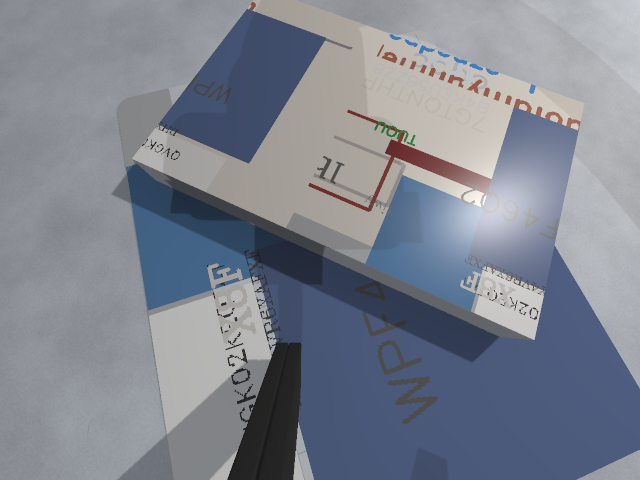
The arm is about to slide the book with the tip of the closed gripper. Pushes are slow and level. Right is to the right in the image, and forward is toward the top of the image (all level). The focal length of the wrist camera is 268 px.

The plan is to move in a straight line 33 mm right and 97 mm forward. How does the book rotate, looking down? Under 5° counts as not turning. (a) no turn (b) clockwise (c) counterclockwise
a

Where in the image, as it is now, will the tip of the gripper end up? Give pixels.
[358, 165]

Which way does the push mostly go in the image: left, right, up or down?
up

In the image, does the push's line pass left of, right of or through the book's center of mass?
Through it

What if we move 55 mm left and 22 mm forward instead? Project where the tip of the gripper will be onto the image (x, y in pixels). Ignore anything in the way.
[163, 314]
